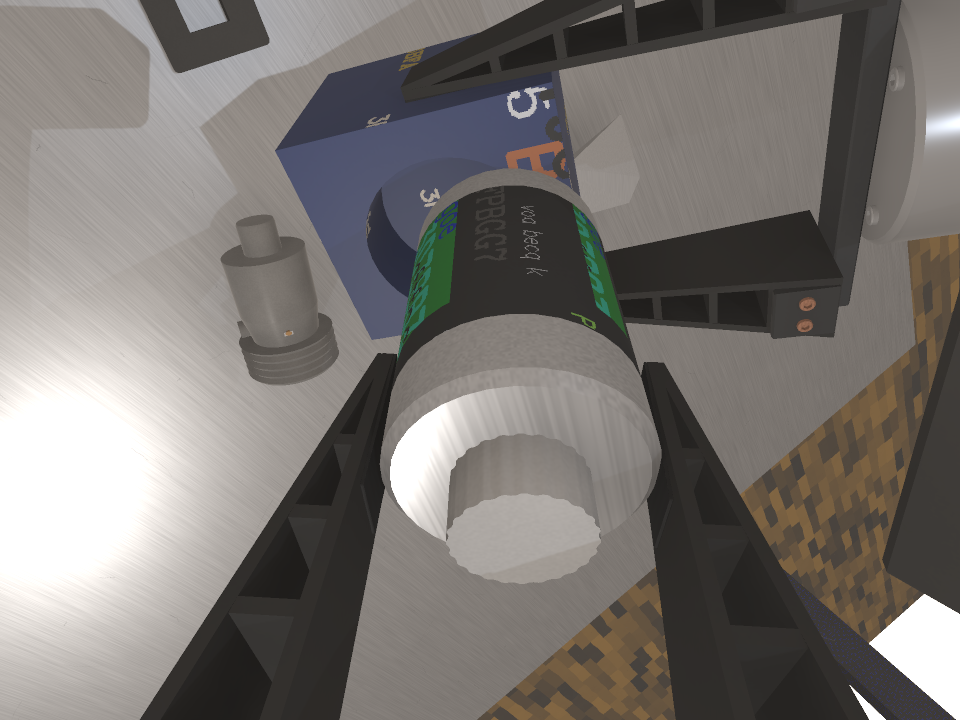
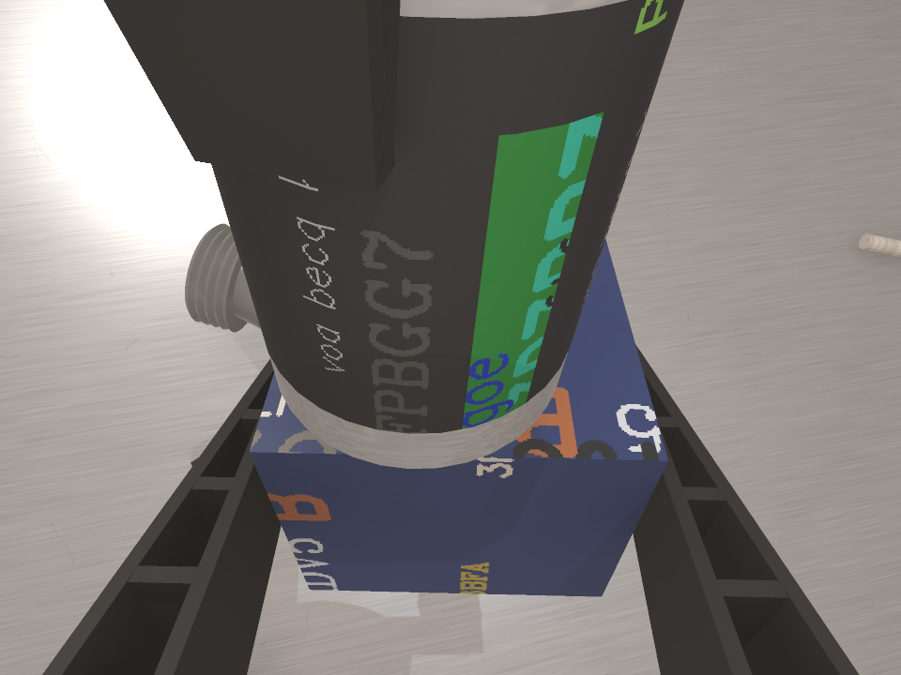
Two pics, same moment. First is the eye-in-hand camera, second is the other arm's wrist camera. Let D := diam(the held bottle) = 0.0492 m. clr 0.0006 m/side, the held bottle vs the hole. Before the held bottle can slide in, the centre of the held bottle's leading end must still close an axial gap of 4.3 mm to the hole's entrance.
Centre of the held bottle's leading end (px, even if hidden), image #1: (508, 252)
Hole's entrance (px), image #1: (455, 242)
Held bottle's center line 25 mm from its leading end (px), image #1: (511, 304)
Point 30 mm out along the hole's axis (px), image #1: (443, 310)
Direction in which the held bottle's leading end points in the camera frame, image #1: [0.01, -0.64, 0.77]
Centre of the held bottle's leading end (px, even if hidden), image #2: (419, 347)
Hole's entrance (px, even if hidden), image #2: (442, 309)
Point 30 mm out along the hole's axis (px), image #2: (440, 172)
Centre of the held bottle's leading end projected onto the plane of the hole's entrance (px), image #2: (420, 363)
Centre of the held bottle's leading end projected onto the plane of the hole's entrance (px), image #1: (509, 243)
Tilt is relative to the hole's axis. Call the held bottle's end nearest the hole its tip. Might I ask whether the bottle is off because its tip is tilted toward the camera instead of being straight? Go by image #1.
No
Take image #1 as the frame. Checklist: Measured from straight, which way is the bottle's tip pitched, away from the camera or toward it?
The tip is pitched 4.3° away from the camera.
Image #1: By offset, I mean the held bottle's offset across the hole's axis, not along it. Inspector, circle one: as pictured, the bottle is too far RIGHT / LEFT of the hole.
Right
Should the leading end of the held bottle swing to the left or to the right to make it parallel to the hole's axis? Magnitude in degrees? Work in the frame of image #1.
2.9 deg right
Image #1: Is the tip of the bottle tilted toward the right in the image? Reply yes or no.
no
